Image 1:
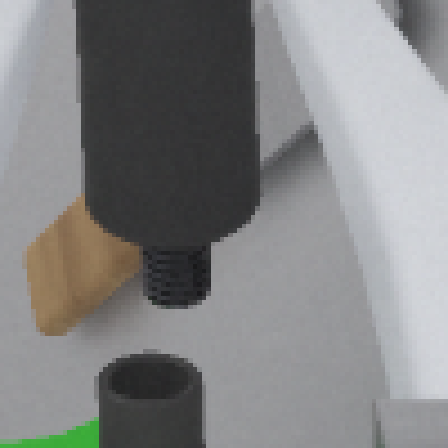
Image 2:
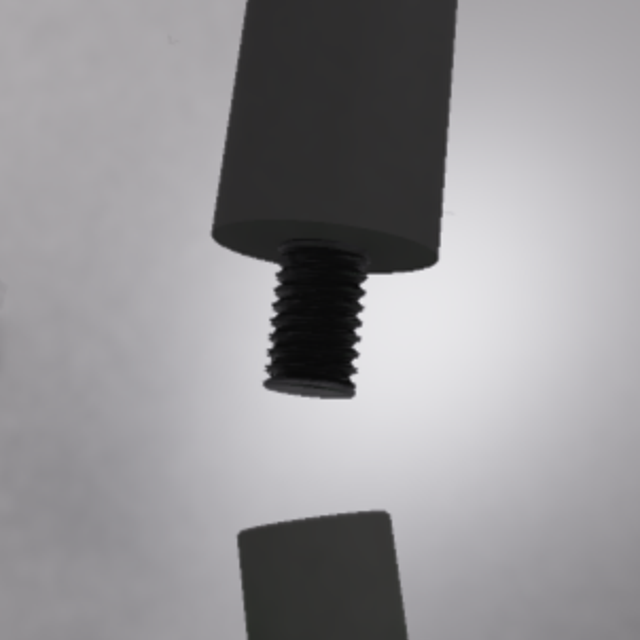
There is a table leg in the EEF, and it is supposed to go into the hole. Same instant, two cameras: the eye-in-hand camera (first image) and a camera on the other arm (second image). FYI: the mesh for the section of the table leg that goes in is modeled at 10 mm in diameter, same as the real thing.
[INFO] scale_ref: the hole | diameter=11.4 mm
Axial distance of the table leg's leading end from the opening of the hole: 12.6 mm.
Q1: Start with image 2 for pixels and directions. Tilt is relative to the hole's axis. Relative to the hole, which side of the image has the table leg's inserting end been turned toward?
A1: Left

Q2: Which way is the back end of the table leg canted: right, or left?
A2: It's canted right.

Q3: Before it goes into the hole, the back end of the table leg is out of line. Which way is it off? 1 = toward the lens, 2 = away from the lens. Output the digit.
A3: 1

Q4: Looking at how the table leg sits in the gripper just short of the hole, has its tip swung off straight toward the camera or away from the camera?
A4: Its tip has swung 2° away from the camera.

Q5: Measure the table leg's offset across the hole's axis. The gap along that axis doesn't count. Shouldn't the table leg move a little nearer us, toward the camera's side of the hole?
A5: Yes

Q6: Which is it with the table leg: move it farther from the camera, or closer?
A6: Move it closer to the camera, 4.2 mm.

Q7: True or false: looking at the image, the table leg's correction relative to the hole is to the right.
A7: False

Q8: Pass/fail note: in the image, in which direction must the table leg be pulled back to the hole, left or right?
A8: Left
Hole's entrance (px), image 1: [149, 376]
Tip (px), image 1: [176, 287]
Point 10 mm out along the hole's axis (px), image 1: [146, 305]
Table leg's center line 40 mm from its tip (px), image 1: [164, 26]
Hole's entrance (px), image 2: [313, 521]
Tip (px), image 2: [308, 392]
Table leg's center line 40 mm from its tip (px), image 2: [349, 29]
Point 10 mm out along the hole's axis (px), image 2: [300, 415]
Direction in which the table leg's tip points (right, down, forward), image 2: [-0.11, 0.94, -0.33]
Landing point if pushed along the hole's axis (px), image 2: [324, 522]
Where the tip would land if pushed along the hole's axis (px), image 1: [180, 378]
